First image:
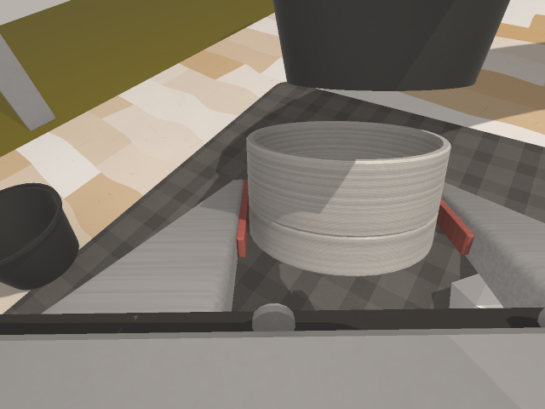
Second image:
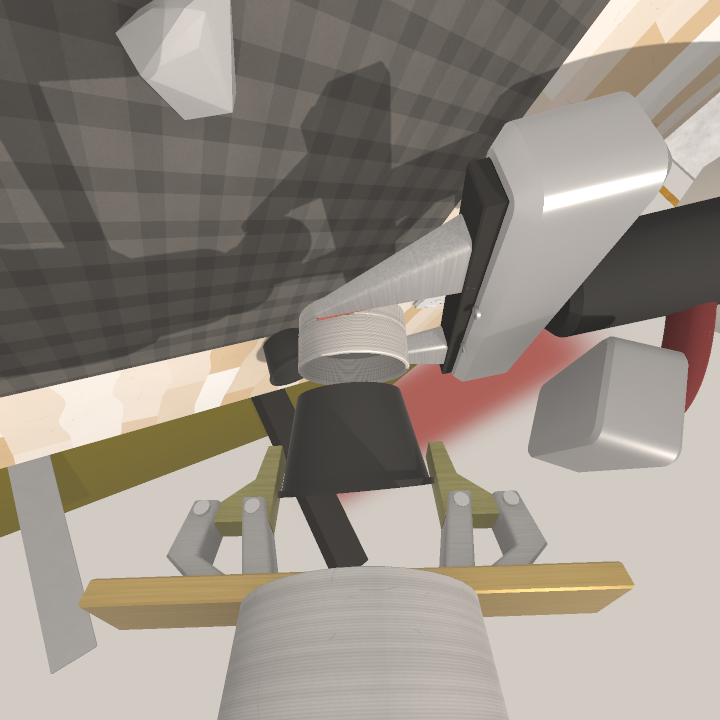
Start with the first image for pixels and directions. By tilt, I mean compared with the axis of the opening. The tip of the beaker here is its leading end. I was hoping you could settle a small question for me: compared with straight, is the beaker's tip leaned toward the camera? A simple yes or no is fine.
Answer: No

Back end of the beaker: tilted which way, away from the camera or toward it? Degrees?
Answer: Toward the camera, 2.4°

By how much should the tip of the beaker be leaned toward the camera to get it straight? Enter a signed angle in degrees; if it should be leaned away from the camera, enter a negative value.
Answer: 2.4°

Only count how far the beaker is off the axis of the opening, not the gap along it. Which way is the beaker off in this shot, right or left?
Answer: It's off to the right.

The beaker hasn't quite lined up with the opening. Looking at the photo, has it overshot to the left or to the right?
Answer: It has overshot to the right.

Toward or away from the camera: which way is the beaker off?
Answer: Away from the camera

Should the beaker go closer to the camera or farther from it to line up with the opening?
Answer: Closer
